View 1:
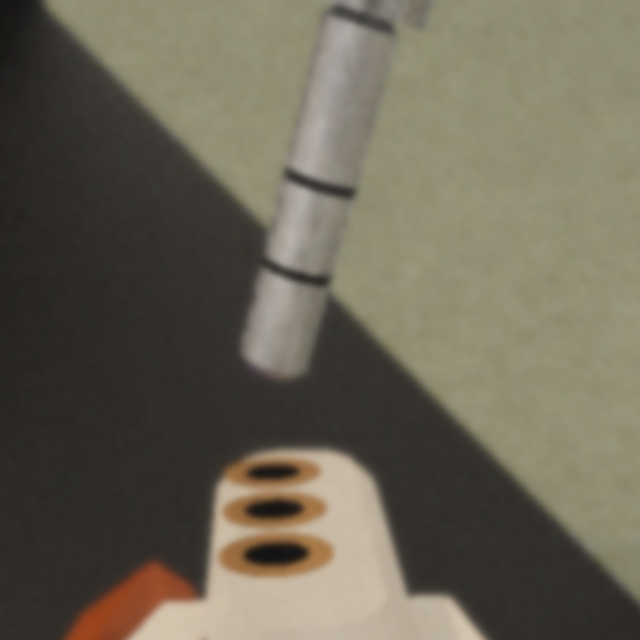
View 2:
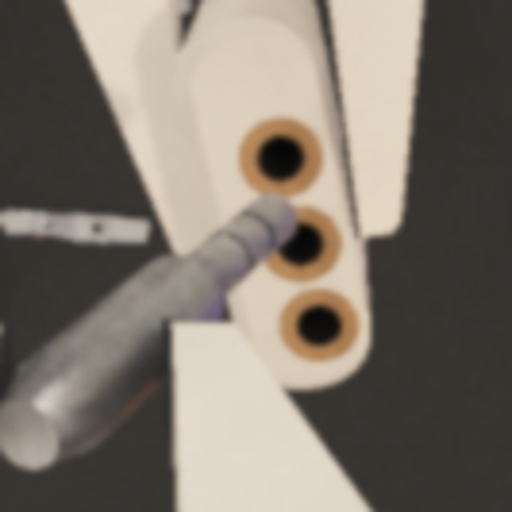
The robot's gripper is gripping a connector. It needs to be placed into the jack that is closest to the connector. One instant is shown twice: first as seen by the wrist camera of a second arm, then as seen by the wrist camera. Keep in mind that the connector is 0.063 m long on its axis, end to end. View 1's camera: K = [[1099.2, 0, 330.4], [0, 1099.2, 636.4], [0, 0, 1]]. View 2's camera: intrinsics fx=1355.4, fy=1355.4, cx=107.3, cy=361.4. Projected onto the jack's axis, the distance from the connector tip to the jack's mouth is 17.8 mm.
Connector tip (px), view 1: (271, 369)
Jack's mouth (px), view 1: (276, 554)
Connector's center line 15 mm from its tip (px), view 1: (314, 204)
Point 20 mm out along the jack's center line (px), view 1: (264, 349)
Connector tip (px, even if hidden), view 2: (275, 215)
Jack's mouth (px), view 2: (280, 158)
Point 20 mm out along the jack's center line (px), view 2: (275, 207)
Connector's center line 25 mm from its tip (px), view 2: (197, 283)
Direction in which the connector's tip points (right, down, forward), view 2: [0.44, -0.39, 0.81]
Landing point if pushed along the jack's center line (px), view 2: (279, 171)
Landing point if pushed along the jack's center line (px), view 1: (280, 547)

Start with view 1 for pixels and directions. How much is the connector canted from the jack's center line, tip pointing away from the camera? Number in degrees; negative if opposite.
5.5

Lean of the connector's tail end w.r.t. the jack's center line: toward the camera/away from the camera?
Toward

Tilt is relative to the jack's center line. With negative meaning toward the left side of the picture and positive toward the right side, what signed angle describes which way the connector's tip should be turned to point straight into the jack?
+17.2°

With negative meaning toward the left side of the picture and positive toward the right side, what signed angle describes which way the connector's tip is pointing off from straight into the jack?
-17.2°

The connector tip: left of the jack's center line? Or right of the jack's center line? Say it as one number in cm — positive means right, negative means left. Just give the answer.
0.05

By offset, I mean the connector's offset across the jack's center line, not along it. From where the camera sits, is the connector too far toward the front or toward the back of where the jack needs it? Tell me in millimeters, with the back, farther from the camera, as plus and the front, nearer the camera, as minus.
+1.7 mm

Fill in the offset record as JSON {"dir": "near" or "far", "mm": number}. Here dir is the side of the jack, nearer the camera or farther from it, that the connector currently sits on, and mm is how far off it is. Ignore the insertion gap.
{"dir": "far", "mm": 1.7}
